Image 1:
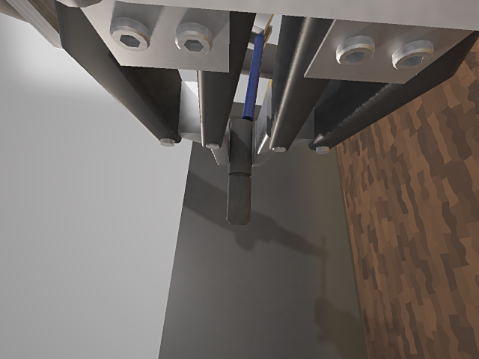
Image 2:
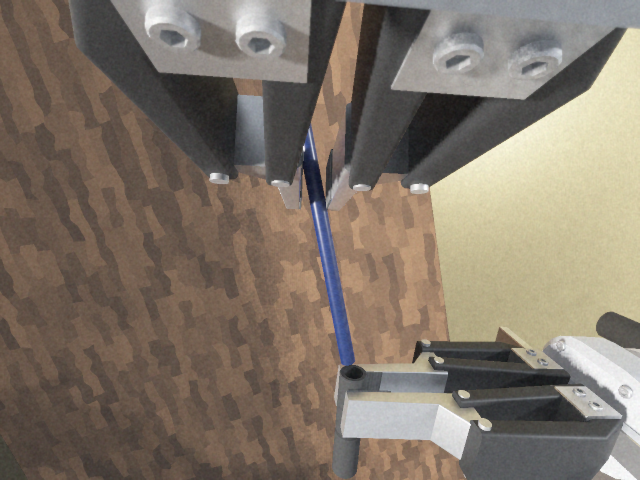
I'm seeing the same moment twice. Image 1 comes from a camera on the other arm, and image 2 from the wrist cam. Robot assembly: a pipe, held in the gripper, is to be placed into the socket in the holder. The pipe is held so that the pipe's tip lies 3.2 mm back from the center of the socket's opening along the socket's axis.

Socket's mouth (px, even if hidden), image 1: (241, 123)
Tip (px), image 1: (247, 119)
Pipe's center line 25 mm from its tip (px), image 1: (253, 84)
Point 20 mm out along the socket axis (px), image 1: (242, 88)
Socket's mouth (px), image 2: (353, 372)
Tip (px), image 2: (348, 361)
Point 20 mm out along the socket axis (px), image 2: (357, 329)
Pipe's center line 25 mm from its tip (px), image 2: (337, 305)
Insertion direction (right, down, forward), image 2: [-0.06, 0.96, 0.27]
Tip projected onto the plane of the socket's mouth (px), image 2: (347, 368)
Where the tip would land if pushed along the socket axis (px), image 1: (247, 125)
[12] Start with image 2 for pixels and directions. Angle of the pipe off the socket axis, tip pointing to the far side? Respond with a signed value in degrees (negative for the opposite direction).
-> -3.2
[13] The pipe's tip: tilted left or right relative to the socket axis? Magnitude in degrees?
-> Right, 14.4 degrees
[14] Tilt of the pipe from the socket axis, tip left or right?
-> Right
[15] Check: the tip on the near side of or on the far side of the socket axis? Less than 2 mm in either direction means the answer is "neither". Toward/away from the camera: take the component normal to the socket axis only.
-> Far side
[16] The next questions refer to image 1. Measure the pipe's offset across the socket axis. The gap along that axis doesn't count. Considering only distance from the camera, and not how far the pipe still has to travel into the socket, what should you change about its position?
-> Move it closer to the camera
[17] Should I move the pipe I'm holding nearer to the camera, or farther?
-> I should move it nearer.
